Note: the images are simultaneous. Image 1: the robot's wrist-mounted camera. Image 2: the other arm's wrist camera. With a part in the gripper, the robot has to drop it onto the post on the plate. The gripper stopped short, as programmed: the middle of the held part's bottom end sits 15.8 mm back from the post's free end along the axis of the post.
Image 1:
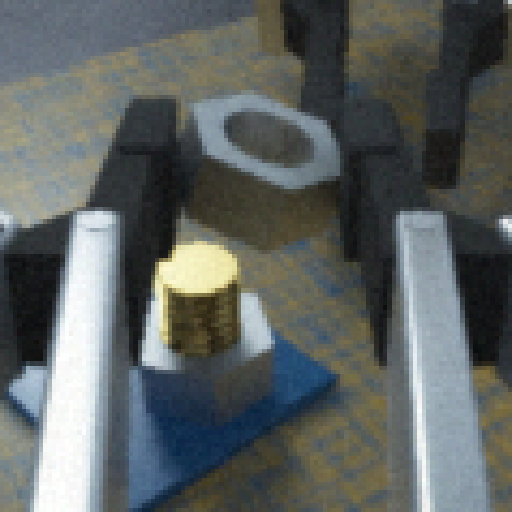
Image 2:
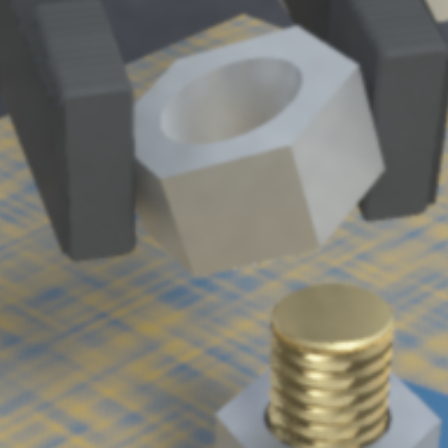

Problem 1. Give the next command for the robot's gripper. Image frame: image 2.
Tilt the part's rear end 16° right and 5° away from the camera, pivoting on its lower end. Move the part 0.90 cm right and 0.19 cm away from the camera. Then guide it straight on.
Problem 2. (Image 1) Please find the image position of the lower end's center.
(246, 200)
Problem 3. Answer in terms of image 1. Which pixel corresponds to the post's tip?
(198, 267)
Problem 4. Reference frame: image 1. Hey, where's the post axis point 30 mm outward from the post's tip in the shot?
(192, 129)
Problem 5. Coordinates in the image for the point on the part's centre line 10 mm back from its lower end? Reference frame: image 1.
(263, 154)
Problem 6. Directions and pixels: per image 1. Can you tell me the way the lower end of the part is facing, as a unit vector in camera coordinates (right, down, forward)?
[-0.29, 0.80, 0.53]
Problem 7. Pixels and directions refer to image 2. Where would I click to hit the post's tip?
(332, 313)
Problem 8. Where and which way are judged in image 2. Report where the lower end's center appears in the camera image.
(262, 202)
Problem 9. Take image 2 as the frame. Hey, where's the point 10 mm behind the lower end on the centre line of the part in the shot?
(239, 128)
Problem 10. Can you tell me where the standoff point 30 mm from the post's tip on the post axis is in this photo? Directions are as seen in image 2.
(344, 77)
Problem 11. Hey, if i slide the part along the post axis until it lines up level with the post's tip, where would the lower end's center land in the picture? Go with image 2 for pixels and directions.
(260, 320)
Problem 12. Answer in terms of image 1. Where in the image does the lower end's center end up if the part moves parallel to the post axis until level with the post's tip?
(247, 270)
